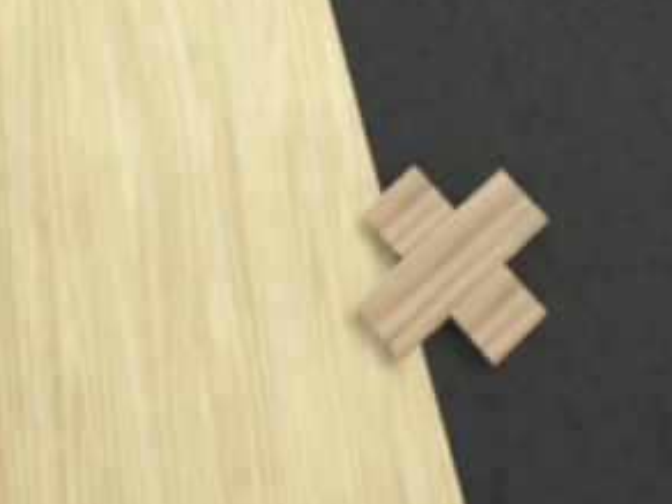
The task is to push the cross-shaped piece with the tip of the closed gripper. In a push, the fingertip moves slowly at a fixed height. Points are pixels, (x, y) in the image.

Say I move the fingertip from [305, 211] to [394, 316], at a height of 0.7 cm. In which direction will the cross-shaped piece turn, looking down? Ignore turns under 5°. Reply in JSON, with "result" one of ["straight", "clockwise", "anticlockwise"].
{"result": "anticlockwise"}
